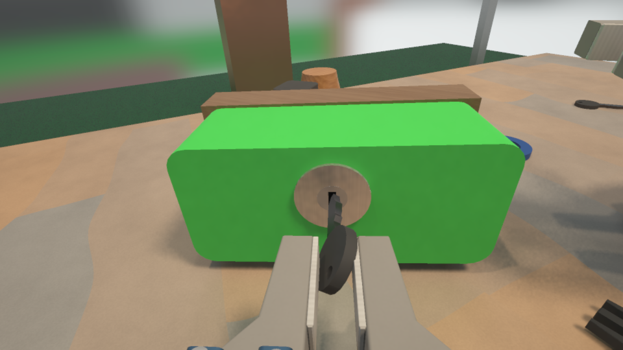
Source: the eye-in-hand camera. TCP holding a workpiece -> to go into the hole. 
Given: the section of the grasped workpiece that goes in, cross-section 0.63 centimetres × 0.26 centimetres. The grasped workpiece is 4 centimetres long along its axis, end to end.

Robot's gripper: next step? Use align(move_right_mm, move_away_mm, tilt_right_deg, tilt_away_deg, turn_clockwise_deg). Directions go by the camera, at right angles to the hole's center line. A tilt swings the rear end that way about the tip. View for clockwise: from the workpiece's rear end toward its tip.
align(-1.3, 4.1, 1, 0, -29)
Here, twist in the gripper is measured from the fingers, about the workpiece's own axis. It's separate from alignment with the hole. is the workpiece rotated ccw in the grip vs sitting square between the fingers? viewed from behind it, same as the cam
no
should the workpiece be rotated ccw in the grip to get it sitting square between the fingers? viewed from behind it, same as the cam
yes
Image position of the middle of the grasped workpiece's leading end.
(335, 196)
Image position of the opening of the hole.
(332, 198)
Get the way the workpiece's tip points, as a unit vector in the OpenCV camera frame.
[0.07, -0.53, 0.84]
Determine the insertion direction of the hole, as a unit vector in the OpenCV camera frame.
[0.06, -0.53, 0.85]
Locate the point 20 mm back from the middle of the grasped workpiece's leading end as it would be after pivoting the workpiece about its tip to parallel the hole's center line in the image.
(336, 233)
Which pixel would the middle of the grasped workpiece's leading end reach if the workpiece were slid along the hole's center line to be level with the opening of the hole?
(335, 190)
